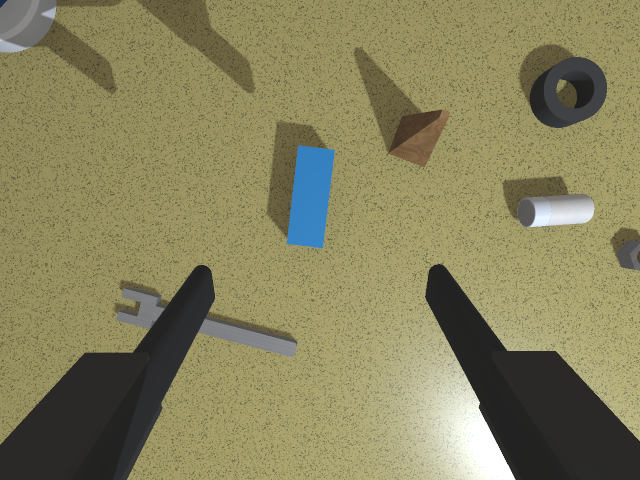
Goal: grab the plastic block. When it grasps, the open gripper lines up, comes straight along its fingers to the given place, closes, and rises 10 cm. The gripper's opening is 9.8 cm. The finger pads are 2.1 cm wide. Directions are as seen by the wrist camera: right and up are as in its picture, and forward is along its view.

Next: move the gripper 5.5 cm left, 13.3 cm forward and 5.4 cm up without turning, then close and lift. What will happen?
A finger hits the plastic block on the way in.
